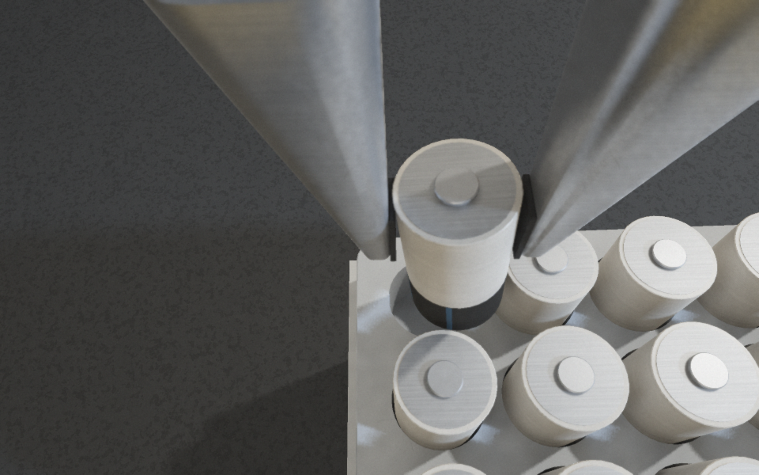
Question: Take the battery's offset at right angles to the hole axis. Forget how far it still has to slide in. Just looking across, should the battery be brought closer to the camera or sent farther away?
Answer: farther away
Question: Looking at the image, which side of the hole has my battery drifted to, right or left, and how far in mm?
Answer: Right, 7.0 mm
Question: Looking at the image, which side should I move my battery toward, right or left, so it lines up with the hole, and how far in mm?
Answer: Left, 7.0 mm
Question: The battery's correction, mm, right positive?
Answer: -7.0 mm
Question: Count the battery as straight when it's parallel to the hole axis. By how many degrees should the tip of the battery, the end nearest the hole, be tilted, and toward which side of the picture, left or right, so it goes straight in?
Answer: 5° to the left
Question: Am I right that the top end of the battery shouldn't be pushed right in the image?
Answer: No
